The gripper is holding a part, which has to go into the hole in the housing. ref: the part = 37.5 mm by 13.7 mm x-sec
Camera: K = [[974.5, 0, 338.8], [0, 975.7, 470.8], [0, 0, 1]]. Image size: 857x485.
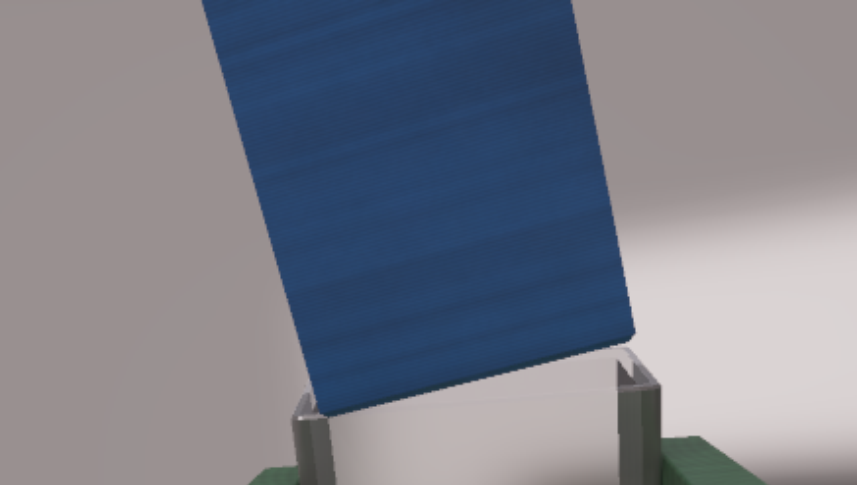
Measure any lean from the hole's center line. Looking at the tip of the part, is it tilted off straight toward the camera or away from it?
Toward
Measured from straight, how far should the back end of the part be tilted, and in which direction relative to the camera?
2.9°, toward the camera
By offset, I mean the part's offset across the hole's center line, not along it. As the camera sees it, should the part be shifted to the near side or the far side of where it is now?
the far side
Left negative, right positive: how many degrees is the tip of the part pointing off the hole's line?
9.1°
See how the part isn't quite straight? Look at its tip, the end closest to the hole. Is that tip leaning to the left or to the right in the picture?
Right
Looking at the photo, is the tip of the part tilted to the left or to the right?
To the right.
